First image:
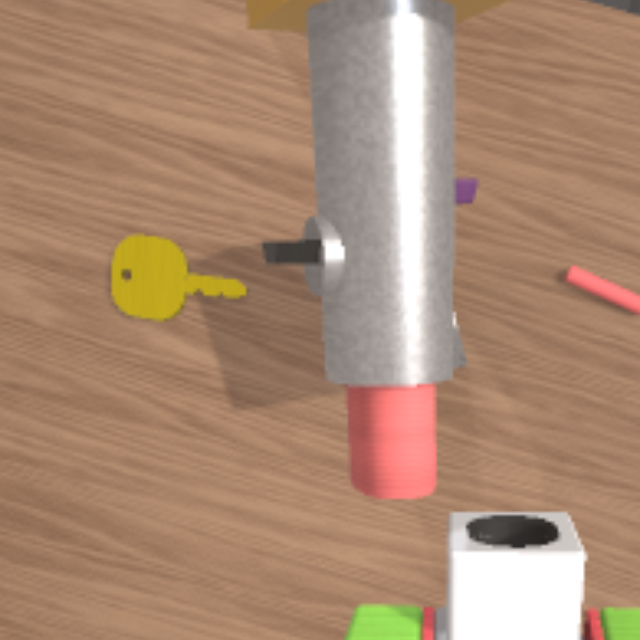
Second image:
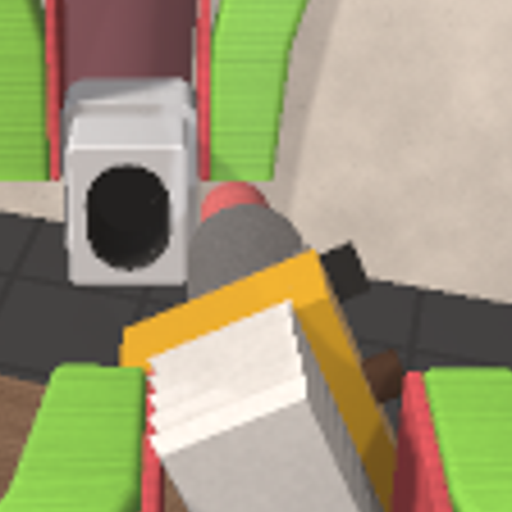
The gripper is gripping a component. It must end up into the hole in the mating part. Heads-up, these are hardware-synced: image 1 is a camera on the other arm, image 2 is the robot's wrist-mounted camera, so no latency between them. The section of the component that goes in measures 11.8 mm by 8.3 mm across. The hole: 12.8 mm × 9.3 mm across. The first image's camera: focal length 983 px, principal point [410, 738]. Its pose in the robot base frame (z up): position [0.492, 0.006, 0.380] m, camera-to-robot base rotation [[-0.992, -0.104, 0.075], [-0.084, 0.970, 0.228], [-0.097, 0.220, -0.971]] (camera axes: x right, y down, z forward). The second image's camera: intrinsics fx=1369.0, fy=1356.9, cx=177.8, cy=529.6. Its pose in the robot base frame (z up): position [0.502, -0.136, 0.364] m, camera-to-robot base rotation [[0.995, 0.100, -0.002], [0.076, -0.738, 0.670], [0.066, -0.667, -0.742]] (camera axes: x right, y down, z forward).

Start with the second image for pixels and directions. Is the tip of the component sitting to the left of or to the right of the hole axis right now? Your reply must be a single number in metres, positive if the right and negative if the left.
0.0138
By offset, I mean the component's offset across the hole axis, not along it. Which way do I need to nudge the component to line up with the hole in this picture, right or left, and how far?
Left, 13.8 mm
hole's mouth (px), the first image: [512, 530]
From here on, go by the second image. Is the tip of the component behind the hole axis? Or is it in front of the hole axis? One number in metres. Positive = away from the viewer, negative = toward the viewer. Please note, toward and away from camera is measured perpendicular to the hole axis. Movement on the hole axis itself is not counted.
-0.0009
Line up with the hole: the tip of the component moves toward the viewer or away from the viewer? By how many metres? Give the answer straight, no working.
0.0009 m away
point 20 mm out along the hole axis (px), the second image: [123, 282]
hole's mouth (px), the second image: [128, 218]
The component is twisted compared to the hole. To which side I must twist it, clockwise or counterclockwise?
Clockwise
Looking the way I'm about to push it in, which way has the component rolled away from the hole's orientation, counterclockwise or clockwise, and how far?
Counterclockwise, 24.7°.
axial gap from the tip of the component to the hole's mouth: 0.0051 m
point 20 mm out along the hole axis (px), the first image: [520, 345]
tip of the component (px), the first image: [392, 488]
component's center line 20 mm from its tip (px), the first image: [387, 294]
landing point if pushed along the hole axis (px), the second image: [238, 209]
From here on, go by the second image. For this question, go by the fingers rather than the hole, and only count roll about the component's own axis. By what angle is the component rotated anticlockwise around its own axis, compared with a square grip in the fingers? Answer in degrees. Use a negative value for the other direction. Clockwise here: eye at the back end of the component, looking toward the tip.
24.7
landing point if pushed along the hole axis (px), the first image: [393, 532]
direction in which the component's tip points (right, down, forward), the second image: [-0.02, -0.56, 0.83]
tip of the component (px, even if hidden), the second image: [240, 224]
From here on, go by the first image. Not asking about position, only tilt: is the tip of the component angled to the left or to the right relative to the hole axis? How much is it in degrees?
0.9° right
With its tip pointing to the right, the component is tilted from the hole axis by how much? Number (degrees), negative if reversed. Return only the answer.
0.9
